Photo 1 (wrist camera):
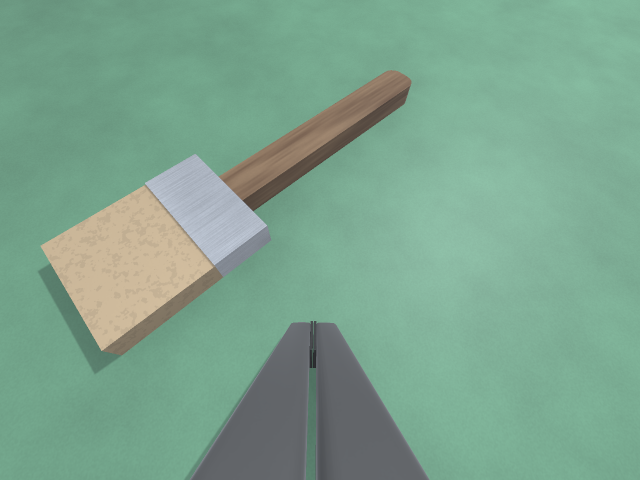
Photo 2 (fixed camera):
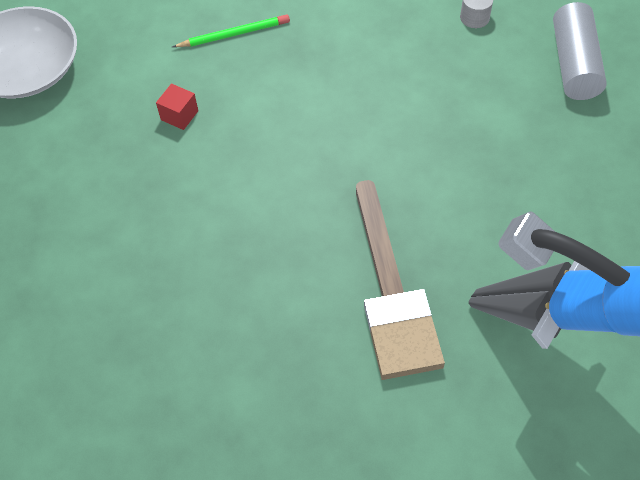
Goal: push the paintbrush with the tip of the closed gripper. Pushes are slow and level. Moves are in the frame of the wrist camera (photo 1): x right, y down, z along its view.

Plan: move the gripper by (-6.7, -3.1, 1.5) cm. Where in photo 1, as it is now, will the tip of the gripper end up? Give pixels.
(156, 245)

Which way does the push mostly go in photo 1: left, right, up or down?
left

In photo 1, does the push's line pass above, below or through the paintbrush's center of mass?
Below it

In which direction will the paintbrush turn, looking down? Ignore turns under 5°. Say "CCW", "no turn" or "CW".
CW

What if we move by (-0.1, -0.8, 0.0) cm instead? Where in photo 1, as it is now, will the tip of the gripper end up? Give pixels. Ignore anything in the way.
(310, 308)

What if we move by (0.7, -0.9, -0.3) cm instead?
(332, 307)
